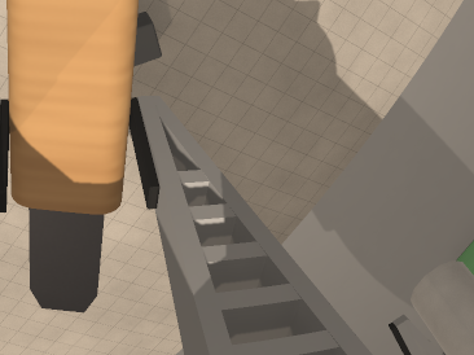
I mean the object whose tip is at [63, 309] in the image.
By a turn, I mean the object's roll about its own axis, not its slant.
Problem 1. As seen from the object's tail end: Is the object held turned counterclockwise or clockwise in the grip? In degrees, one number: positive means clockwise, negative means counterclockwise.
10

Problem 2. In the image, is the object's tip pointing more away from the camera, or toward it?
Away

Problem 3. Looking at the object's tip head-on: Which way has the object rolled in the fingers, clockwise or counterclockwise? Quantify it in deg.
Counterclockwise, 10°

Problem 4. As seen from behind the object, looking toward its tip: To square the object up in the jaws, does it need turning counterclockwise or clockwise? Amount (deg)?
Counterclockwise, 10°

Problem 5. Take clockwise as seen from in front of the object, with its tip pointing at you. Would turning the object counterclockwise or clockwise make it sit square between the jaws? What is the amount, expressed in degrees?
Clockwise, 10°
